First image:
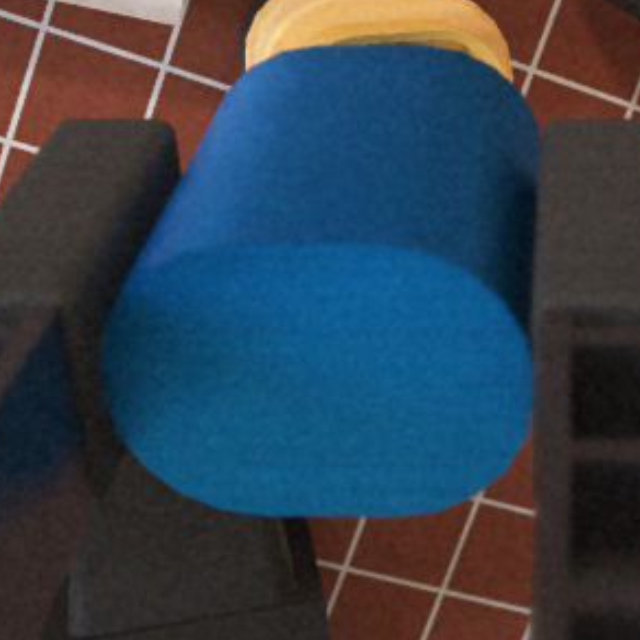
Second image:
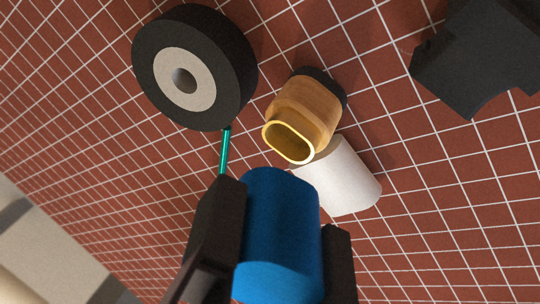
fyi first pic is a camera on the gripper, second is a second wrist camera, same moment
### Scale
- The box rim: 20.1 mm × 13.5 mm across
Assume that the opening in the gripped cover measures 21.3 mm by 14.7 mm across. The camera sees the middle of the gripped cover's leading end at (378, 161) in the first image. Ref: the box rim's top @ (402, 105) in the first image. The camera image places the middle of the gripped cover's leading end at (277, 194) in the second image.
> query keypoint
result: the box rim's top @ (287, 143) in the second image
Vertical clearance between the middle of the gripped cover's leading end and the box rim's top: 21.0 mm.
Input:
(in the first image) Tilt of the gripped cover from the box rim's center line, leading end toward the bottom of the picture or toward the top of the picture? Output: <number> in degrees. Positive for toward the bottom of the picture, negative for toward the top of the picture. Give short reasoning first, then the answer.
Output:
Leading end at (378, 161)
30 mm back along its center line: (322, 366)
If it were straight, that would be at (452, 268)
The difference has a component of 97.2 px toward the bottom of the picture
At about 15.43 px/mm, that's 97.2 / 15.43 = 6.3 mm
Its tail end leans asin(6.3 / 30) = 12° that way, so its leading end points toward the top of the picture
Answer: -12
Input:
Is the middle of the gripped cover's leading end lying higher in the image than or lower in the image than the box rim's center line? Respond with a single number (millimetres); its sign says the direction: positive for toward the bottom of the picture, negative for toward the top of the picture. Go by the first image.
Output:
0.3
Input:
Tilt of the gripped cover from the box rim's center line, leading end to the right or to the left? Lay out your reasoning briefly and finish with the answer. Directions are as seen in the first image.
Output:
Leading end at (378, 161)
30 mm back along its center line: (322, 366)
If it were straight, that would be at (452, 268)
The difference has a component of 127.8 px to the left
At about 16.19 px/mm, that's 127.8 / 16.19 = 7.9 mm
Its tail end leans asin(7.9 / 30) = 15° that way, so its leading end points to the right
Answer: right
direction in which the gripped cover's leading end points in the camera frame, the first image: [0.04, -0.48, 0.88]
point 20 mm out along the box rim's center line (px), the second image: (264, 181)
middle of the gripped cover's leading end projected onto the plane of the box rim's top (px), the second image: (300, 152)
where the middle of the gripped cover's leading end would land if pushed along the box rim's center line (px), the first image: (344, 111)
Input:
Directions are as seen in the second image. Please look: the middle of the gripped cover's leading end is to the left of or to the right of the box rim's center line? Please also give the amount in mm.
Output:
5.4 mm right
